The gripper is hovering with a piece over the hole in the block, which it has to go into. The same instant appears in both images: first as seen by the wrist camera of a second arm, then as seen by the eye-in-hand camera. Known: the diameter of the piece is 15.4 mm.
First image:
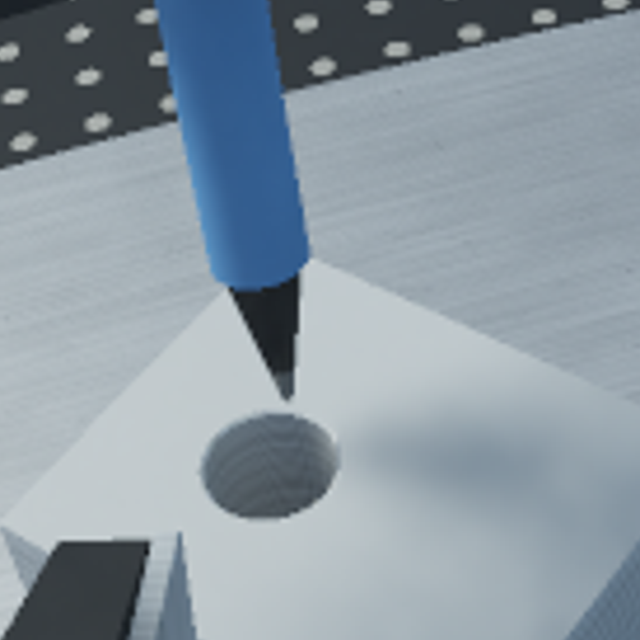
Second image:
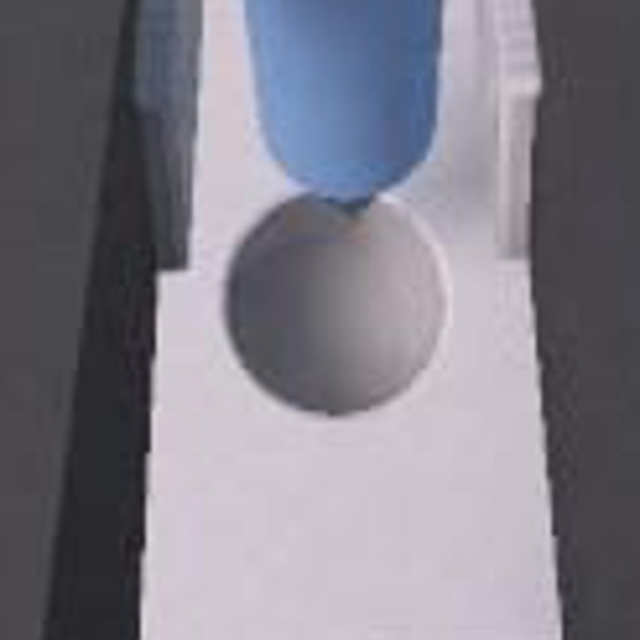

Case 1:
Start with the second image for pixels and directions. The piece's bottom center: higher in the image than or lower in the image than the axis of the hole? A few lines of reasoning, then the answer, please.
Bottom at (352, 214), hole at (337, 298)
Gap along the axis ≈ 9.9 mm
Pushed straight in, it lands at (340, 235)
Its miss has a component of 62.8 px up in the image
Scale that way ≈ 10.16 px/mm
Offset = 62.8 / 10.16 = 6.2 mm
Final answer: Higher
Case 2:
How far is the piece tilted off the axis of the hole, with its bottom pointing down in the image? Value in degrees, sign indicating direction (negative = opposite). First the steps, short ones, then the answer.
Bottom at (352, 214)
30 mm back along its center line: (347, 100)
If it were straight, that would be at (393, 137)
The difference has a component of 36.6 px up in the image
At about 11.65 px/mm, that's 36.6 / 11.65 = 3.1 mm
Its tail end leans asin(3.1 / 30) = 6° that way, so its bottom points down in the image
Final answer: 6
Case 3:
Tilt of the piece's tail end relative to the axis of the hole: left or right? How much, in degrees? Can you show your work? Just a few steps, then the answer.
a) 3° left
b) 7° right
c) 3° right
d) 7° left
Bottom at (352, 214)
30 mm back along its center line: (347, 100)
If it were straight, that would be at (393, 137)
The difference has a component of 46.0 px left
At about 11.73 px/mm, that's 46.0 / 11.73 = 3.9 mm
Its tail end leans asin(3.9 / 30) = 7° that way, so its bottom points right
Final answer: d
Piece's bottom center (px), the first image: (288, 399)
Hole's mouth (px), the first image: (270, 463)
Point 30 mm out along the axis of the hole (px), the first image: (242, 334)
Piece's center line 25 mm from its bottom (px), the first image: (262, 270)
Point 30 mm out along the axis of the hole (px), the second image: (376, 235)
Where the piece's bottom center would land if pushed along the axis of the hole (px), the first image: (296, 439)
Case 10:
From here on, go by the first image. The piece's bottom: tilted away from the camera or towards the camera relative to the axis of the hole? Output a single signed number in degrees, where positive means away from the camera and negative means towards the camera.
-10
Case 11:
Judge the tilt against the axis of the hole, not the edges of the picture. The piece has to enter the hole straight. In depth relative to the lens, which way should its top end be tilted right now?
Toward the lens
